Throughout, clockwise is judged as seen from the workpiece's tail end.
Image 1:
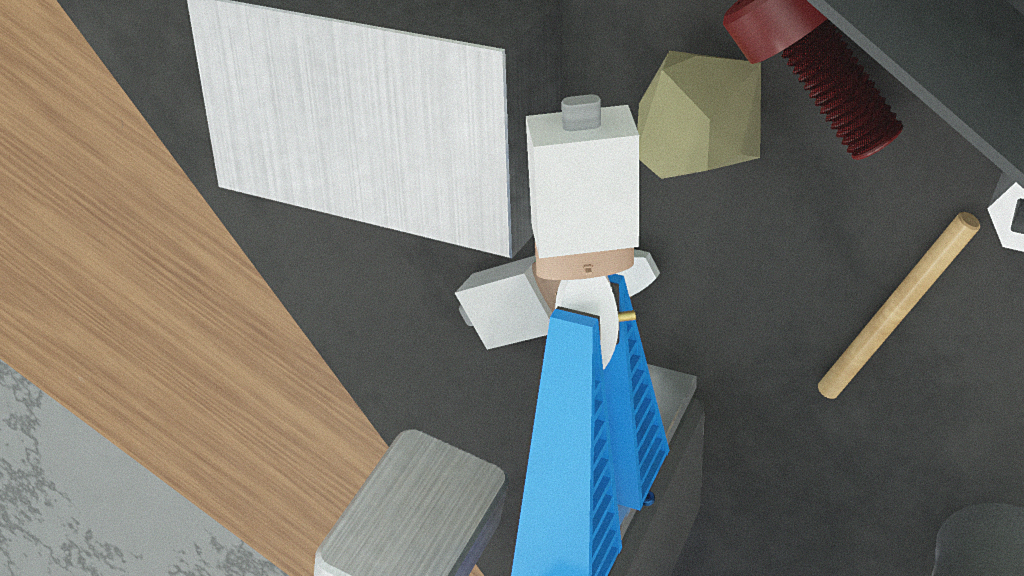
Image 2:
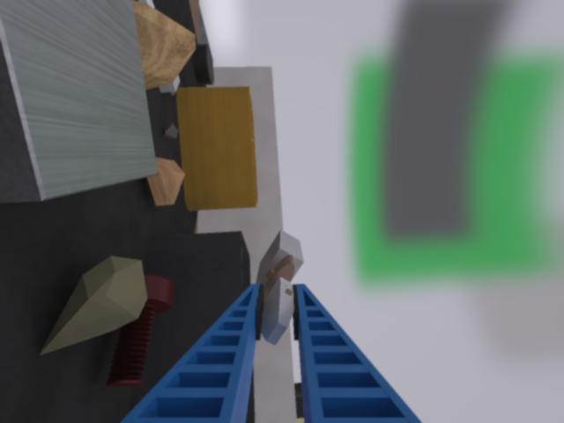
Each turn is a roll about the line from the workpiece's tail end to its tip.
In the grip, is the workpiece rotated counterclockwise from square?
no
